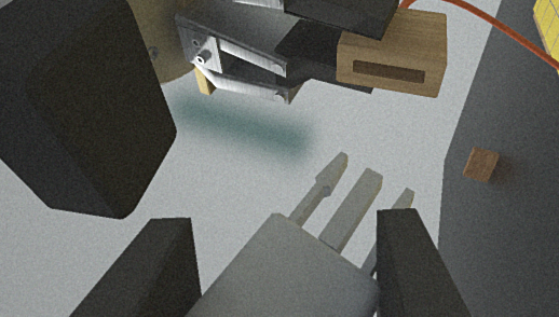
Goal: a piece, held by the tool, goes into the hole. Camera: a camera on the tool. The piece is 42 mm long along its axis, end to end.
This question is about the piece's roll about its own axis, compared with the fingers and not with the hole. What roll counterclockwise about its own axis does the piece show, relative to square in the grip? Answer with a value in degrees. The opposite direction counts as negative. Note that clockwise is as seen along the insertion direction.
-1.0
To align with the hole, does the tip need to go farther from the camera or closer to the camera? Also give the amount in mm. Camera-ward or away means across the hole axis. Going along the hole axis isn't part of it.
closer, 1.7 mm
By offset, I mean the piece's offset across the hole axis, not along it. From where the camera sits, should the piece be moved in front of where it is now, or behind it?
in front
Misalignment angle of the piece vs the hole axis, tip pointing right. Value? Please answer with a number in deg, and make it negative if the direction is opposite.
21.1
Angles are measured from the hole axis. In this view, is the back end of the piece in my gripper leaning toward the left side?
Yes
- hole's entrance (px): [388, 71]
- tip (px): [375, 176]
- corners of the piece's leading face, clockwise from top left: [340, 150], [415, 191], [412, 203], [340, 162]
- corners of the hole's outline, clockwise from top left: [353, 59], [426, 71], [423, 84], [352, 72]
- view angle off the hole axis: 41.8°
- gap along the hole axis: 33.0 mm
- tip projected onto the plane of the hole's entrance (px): [391, 76]
